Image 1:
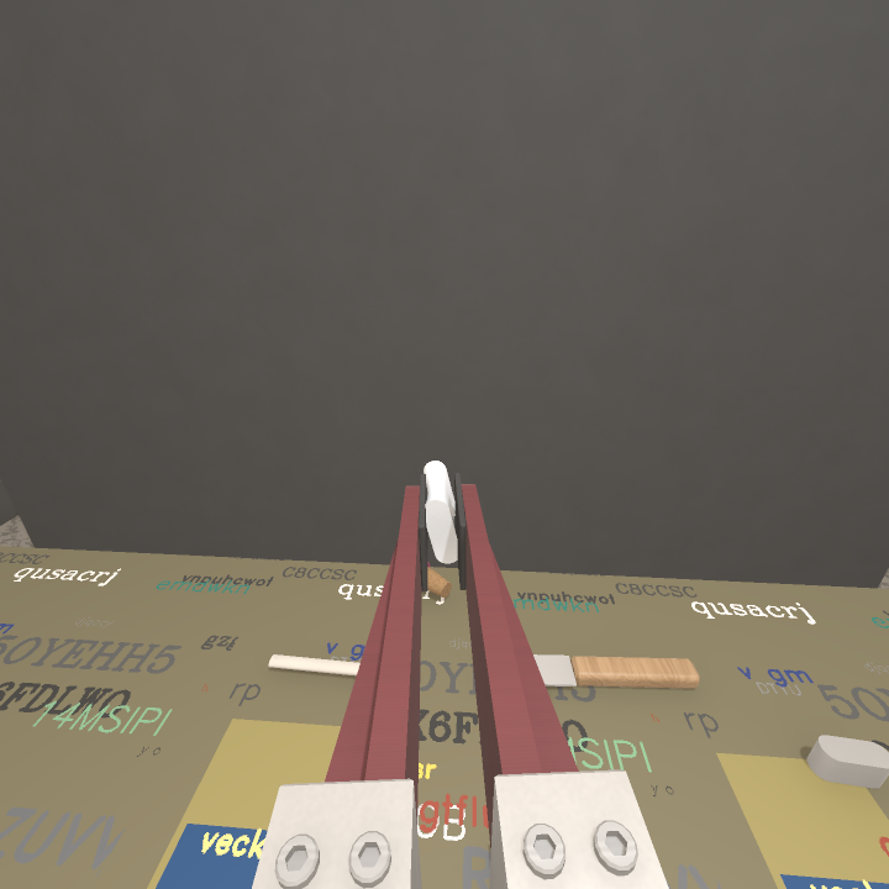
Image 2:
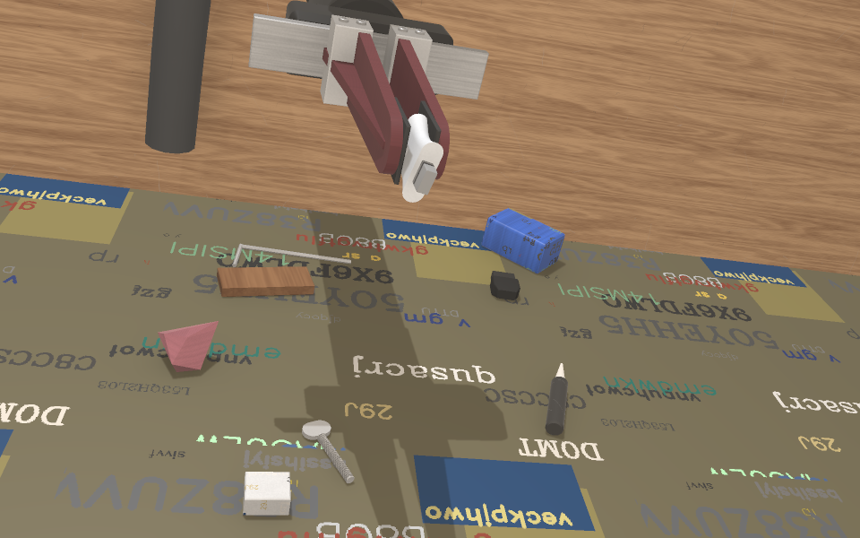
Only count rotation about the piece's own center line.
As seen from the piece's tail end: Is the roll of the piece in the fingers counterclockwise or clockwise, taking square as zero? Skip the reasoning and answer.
Counterclockwise

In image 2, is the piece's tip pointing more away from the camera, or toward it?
Toward
